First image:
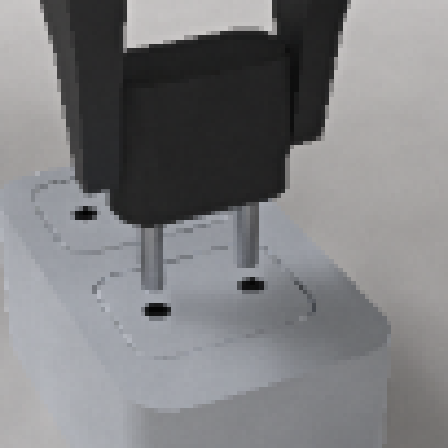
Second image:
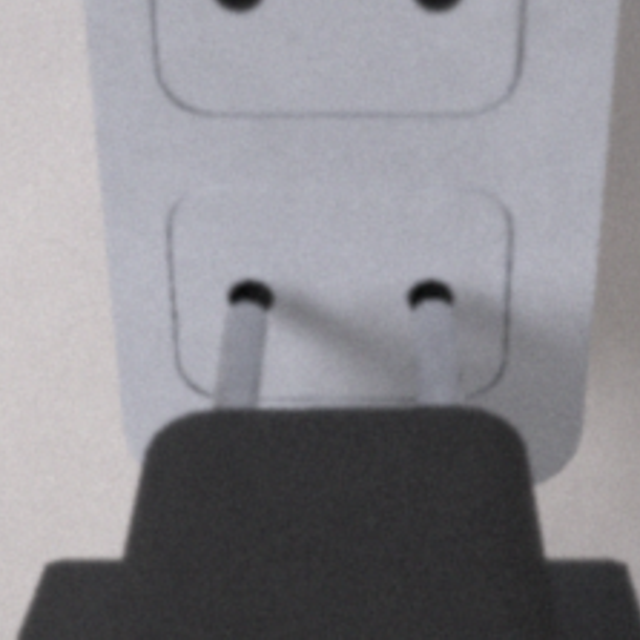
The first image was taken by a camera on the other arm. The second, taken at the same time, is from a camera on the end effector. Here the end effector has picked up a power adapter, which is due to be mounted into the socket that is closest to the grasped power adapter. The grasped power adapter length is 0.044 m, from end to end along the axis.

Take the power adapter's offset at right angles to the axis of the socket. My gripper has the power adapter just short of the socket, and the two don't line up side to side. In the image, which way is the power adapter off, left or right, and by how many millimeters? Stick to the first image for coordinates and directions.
Left, 0.7 mm

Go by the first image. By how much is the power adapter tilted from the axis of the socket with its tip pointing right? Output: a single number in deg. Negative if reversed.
+0.2

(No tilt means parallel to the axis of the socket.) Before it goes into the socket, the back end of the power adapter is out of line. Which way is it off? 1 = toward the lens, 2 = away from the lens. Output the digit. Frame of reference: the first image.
2

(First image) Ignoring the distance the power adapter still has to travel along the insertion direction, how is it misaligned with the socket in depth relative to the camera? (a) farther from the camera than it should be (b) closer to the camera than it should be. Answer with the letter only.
a

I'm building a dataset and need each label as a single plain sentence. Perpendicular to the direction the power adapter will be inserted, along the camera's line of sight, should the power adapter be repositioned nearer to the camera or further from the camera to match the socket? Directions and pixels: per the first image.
It should be repositioned nearer to the camera.
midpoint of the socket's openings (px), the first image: (204, 297)
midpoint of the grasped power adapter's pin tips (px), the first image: (200, 275)
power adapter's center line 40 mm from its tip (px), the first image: (196, 78)
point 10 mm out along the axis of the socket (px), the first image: (203, 252)
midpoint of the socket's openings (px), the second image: (340, 297)
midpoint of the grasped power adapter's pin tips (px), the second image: (339, 315)
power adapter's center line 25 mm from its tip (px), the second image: (334, 569)
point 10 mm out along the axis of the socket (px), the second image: (338, 381)
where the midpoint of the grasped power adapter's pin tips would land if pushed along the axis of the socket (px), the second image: (340, 285)
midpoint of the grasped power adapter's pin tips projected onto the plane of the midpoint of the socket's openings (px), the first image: (200, 293)
